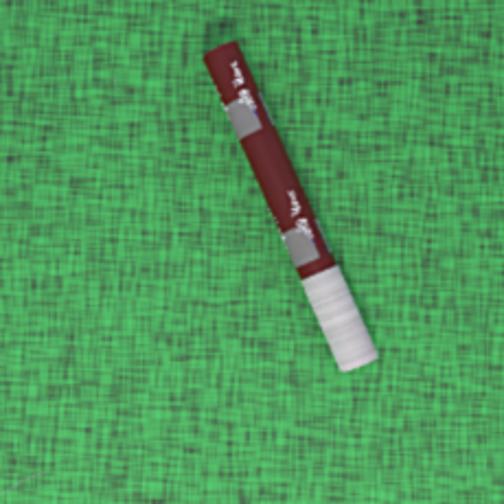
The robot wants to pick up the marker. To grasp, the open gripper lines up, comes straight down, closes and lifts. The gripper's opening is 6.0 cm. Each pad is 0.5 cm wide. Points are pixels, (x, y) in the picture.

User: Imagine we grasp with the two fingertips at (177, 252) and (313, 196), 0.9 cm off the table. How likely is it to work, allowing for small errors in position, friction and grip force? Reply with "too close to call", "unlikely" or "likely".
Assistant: too close to call
